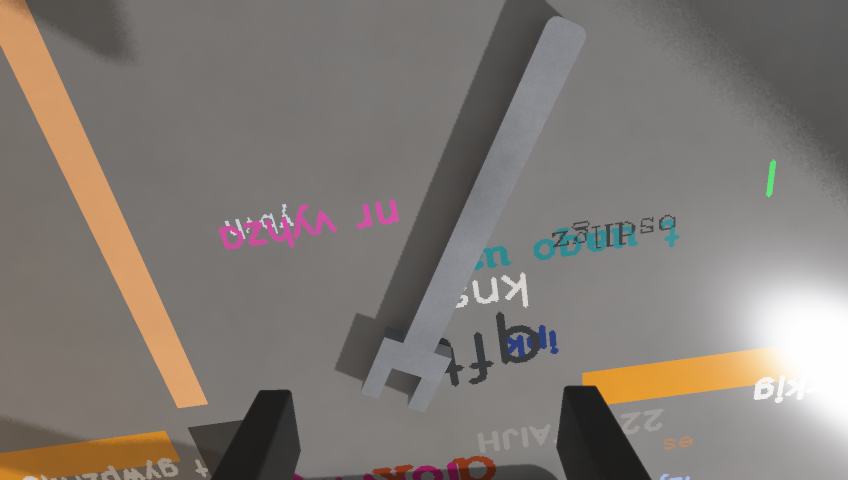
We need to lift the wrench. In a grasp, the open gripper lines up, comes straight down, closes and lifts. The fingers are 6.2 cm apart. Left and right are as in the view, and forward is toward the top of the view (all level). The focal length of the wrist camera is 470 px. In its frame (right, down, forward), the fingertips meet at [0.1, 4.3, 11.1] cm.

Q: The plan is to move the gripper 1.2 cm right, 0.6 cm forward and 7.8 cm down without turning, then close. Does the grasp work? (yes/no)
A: yes

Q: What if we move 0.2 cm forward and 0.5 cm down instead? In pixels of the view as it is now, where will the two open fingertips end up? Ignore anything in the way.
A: [300, 400] and [555, 396]

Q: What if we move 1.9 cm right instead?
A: [378, 422] and [642, 418]

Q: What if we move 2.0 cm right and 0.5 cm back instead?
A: [381, 439] and [640, 435]

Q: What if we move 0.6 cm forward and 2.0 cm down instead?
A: [312, 349] and [542, 346]

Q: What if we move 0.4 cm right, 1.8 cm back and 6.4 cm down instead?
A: [353, 331] and [519, 329]

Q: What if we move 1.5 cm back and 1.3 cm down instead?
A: [313, 428] and [541, 425]

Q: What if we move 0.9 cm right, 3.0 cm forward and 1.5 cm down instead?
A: [336, 280] and [594, 276]

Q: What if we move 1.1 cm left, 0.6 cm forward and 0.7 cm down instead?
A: [255, 384] and [509, 381]
